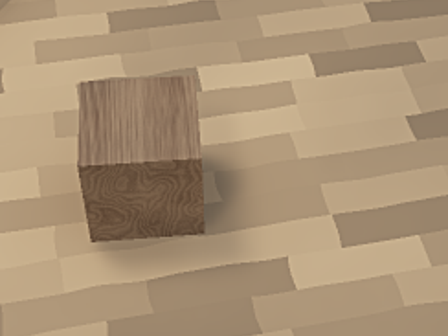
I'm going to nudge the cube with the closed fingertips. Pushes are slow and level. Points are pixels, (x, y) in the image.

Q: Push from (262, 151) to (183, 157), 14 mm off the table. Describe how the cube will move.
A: It slides, and turns counterclockwise by about 20° (seen from above).
